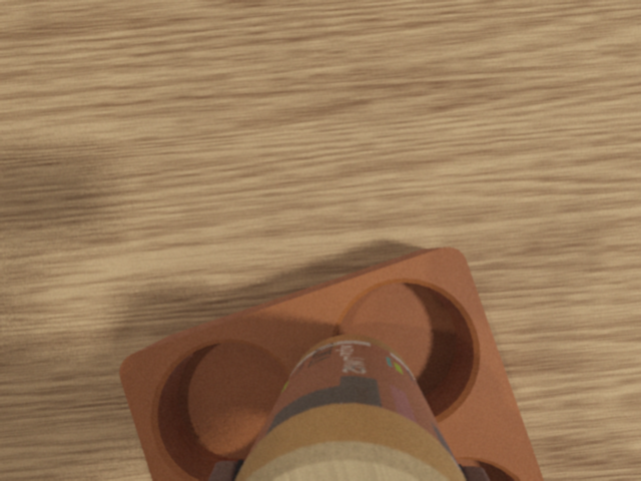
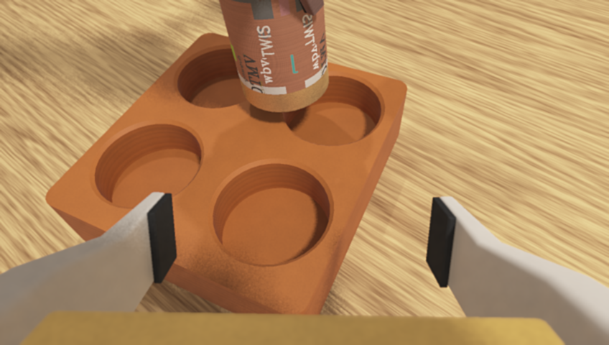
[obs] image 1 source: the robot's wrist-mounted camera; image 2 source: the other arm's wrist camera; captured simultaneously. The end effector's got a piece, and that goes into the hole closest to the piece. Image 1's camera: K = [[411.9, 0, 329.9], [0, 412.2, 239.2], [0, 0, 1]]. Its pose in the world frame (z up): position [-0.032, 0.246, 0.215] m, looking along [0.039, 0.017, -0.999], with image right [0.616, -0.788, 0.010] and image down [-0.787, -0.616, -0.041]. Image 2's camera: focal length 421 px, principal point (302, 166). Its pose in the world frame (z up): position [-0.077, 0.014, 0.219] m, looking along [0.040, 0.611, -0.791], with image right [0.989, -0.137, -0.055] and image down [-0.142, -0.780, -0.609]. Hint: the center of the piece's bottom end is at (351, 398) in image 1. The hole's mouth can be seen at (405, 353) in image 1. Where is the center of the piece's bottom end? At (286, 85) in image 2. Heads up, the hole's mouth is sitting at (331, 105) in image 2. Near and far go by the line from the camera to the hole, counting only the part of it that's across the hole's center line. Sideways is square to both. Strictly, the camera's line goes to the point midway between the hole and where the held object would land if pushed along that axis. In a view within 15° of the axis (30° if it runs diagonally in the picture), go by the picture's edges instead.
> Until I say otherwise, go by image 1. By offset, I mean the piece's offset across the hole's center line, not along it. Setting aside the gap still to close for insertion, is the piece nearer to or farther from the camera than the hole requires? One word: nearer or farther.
farther
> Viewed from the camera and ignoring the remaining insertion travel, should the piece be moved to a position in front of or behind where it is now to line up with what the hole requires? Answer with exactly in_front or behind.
in_front
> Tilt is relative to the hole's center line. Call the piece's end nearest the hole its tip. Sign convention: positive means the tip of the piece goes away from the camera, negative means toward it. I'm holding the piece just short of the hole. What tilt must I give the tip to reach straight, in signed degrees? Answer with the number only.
-2
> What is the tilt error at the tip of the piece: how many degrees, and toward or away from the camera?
2° away from the camera
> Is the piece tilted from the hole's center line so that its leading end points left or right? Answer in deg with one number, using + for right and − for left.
3
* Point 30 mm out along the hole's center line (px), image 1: (421, 374)
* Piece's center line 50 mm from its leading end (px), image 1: (351, 463)
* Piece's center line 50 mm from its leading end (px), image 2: (272, 6)
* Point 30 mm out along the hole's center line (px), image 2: (331, 65)
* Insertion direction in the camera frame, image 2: [0.05, 0.61, 0.79]
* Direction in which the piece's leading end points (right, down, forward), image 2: [0.10, 0.64, 0.76]
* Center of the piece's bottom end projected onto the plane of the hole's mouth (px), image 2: (287, 100)
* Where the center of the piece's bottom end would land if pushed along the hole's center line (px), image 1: (350, 388)
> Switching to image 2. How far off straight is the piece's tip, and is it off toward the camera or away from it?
3°, toward the camera
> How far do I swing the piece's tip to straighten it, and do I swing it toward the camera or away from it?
3°, away from the camera
